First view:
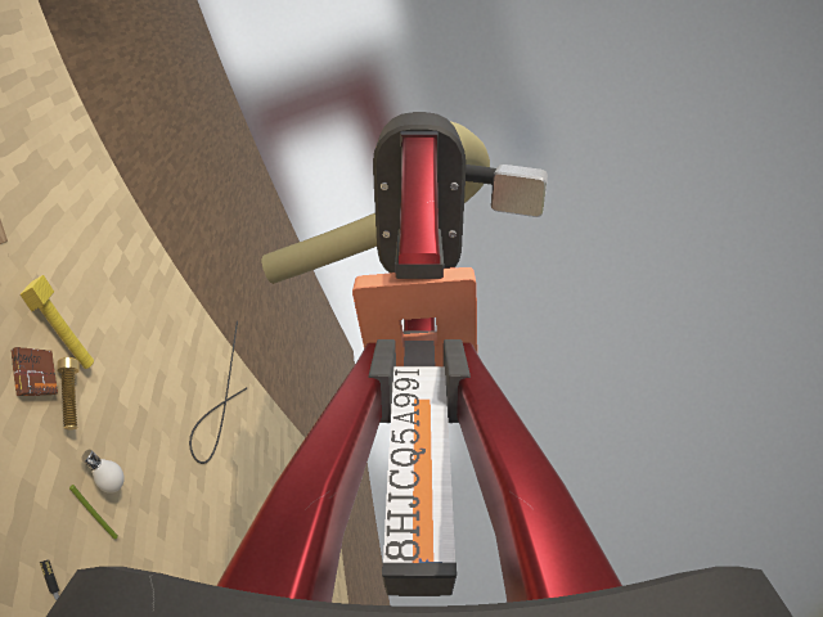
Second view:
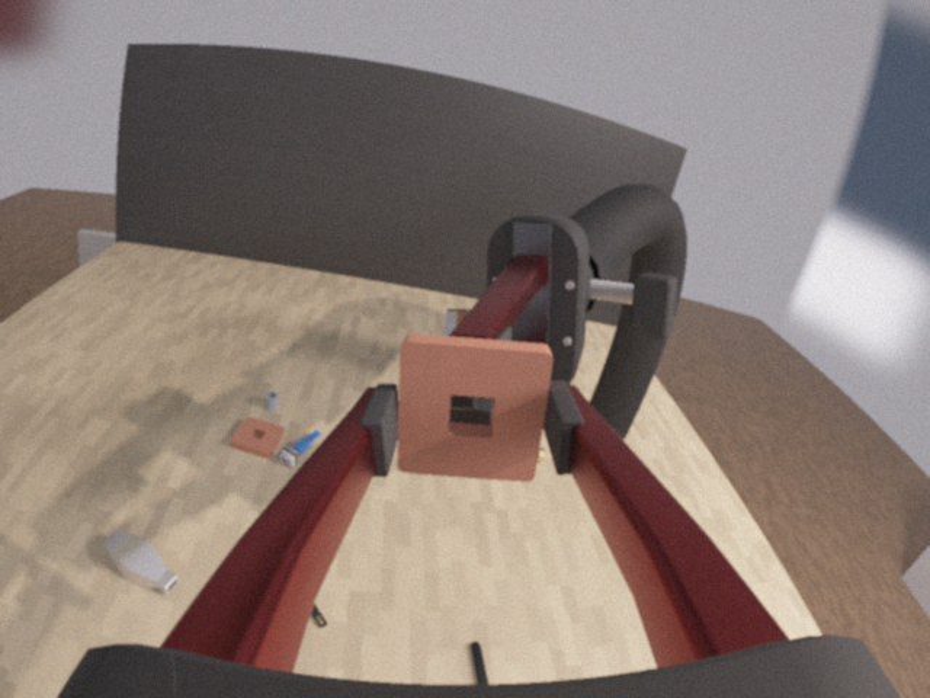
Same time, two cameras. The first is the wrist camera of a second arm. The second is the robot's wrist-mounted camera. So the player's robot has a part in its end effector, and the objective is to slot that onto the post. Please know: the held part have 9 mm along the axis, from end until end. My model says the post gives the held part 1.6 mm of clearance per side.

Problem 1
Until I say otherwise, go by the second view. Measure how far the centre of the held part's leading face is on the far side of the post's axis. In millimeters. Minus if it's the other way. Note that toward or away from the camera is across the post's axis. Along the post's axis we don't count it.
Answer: 0.2
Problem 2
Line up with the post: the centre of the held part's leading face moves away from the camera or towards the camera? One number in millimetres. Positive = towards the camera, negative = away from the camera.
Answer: 0.2
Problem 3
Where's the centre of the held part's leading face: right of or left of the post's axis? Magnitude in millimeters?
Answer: right, 3.3 mm
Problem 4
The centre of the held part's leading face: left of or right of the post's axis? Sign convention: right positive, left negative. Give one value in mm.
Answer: 3.3
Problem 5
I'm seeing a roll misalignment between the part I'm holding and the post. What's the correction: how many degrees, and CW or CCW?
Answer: 5.1° CCW
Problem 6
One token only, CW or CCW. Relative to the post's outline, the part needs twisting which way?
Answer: CCW
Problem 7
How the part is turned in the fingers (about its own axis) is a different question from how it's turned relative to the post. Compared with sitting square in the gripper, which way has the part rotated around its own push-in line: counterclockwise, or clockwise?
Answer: It has rotated clockwise, by 5.1 degrees.
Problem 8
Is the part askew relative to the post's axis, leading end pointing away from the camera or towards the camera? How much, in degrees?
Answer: towards, 0.1°
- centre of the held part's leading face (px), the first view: (418, 333)
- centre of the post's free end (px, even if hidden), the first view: (419, 348)
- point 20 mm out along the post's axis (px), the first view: (419, 318)
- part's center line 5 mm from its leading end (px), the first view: (418, 325)
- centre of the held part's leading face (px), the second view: (471, 405)
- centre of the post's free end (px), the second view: (462, 397)
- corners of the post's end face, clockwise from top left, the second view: (451, 388), (472, 387), (472, 407), (451, 407)
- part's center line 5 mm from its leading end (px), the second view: (471, 411)
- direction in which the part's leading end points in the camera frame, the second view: [0.01, -0.31, 0.95]
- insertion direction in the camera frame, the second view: [-0.01, -0.31, 0.95]
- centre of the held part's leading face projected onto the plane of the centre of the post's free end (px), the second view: (471, 398)
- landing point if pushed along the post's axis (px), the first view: (418, 342)
